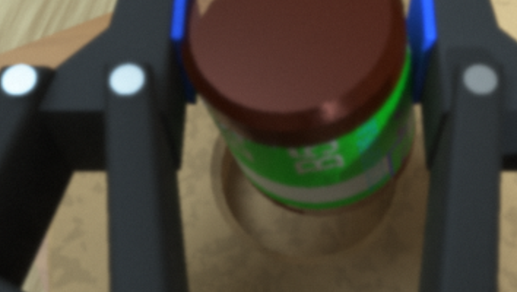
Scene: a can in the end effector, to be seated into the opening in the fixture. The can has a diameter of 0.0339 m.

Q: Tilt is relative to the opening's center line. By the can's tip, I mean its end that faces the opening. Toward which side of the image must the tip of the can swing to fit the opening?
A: Left
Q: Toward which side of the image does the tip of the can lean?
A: Right
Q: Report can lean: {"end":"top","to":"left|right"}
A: {"end":"top","to":"left"}
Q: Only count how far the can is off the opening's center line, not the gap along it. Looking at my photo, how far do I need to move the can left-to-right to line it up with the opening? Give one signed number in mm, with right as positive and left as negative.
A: -3.7 mm
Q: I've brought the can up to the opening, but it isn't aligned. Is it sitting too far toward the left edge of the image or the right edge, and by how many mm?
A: The right edge, 3.7 mm
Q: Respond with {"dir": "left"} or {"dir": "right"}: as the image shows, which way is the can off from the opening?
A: {"dir": "right"}
